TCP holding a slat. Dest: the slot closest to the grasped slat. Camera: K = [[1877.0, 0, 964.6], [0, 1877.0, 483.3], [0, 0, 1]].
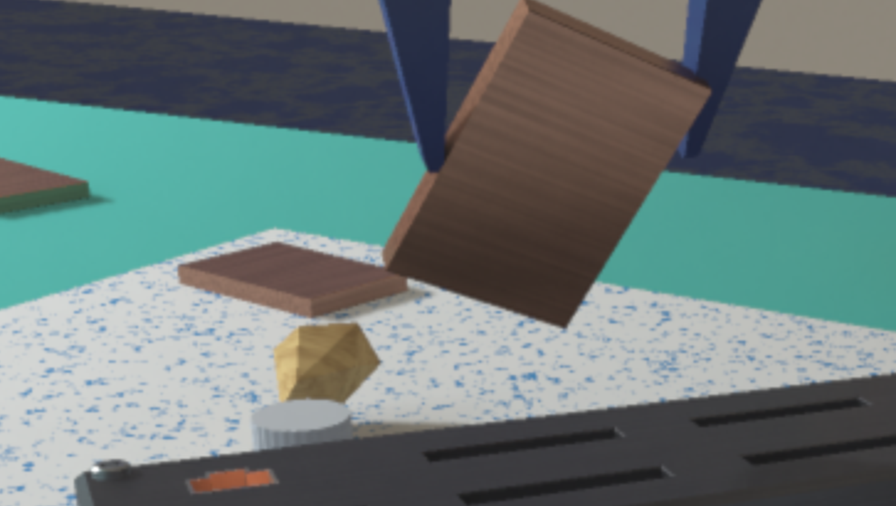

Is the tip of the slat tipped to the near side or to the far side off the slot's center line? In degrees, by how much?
far side, 18.7°
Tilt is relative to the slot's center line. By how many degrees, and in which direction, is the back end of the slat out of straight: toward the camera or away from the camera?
18.7°, toward the camera
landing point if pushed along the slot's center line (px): (486, 449)
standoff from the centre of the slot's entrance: 27.1 mm
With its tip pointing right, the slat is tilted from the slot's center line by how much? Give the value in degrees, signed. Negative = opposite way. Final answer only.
-29.3
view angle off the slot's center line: 73.4°
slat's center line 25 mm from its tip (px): (545, 172)
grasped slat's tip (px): (475, 293)
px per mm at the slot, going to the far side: 1.7
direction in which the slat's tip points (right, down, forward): [-0.55, 0.73, 0.40]
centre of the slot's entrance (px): (525, 444)
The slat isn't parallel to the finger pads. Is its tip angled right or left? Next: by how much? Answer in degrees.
left, 24.1°
